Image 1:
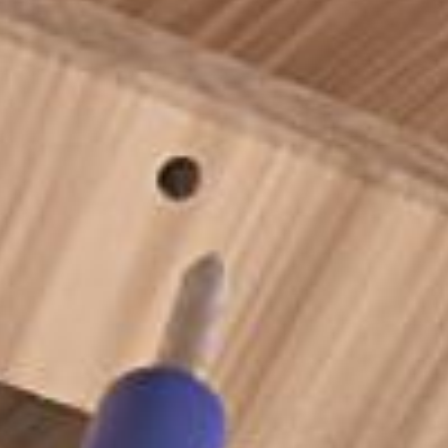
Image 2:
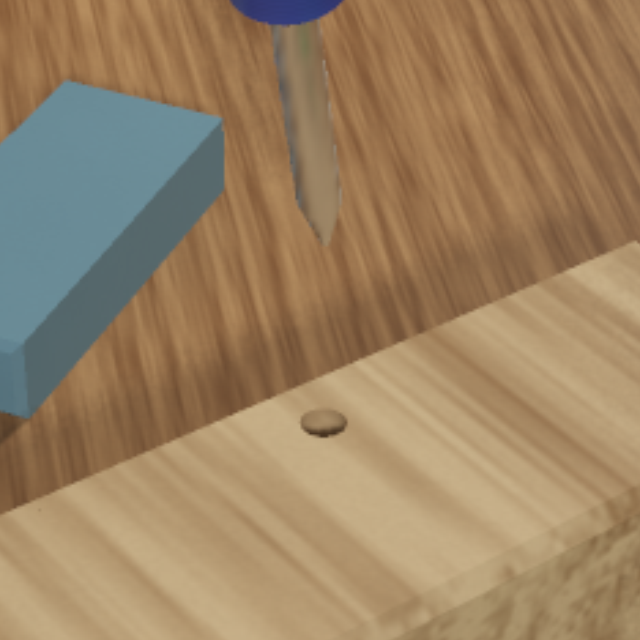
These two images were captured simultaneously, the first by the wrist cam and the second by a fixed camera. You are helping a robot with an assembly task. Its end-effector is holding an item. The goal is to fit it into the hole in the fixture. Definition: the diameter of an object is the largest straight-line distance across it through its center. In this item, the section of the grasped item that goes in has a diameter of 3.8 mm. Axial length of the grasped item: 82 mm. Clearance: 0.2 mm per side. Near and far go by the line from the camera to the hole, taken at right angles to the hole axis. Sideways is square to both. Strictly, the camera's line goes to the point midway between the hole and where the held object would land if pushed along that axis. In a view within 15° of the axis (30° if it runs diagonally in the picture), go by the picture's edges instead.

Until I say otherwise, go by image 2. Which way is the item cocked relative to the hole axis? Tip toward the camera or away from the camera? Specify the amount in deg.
Away, 16°
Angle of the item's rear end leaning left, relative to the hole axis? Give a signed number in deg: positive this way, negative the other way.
6
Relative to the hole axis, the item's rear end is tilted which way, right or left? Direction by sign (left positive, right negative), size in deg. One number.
6
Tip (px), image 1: (213, 253)
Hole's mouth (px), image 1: (179, 178)
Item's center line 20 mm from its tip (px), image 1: (180, 360)
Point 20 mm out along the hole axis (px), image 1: (215, 256)
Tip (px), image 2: (325, 244)
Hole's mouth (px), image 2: (323, 422)
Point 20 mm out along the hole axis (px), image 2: (325, 235)
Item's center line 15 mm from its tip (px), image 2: (308, 121)
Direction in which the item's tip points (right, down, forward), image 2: [0.01, 0.58, 0.81]
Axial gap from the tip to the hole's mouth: 19.1 mm
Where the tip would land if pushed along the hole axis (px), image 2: (324, 423)
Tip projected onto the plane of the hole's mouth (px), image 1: (179, 179)
